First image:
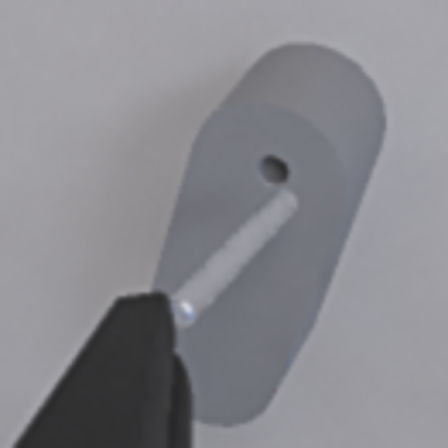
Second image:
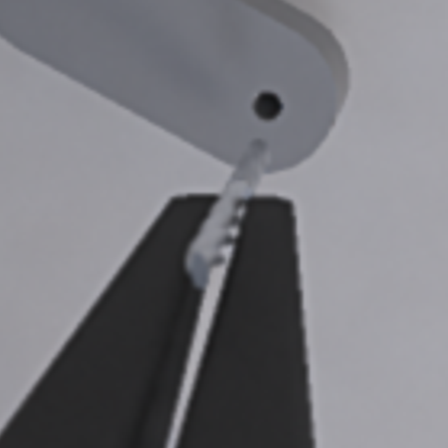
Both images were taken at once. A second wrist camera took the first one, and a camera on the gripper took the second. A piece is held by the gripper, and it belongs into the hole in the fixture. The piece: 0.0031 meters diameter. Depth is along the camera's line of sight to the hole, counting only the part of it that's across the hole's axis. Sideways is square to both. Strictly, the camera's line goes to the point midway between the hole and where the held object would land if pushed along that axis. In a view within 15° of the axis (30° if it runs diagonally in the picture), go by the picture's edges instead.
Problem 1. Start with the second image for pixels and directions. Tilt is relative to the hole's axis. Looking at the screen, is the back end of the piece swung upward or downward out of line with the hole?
upward
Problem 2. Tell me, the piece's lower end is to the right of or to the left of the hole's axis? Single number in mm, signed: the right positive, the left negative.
+0.1
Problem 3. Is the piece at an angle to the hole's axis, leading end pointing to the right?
No
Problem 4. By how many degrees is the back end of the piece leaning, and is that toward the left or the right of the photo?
4°, toward the right.
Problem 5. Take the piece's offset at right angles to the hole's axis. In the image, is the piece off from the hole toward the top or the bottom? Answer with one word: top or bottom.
bottom
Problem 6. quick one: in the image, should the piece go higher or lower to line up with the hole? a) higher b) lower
a
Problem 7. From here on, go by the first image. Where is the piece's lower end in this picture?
[285, 201]
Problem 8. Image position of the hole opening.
[273, 171]
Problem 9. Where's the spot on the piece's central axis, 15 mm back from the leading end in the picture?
[228, 261]
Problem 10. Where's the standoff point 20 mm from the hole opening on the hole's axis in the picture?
[209, 260]
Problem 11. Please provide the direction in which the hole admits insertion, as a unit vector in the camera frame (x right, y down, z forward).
[0.30, -0.52, 0.80]
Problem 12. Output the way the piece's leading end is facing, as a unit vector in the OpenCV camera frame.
[0.36, -0.45, 0.82]
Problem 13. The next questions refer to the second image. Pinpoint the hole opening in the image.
[267, 106]
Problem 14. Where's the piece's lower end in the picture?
[259, 151]
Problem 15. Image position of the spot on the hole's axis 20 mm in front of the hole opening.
[239, 137]
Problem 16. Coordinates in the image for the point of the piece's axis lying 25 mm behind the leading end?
[239, 190]
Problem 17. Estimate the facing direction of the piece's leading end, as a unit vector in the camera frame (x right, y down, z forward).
[-0.02, -0.17, 0.99]
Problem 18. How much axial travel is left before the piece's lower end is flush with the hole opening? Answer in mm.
7.6 mm
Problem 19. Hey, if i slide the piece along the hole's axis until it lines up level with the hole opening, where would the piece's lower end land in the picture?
[268, 139]
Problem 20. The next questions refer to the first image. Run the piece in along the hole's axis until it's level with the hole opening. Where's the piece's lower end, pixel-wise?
[306, 169]
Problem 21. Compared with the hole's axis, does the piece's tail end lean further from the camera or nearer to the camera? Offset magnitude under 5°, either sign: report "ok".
ok
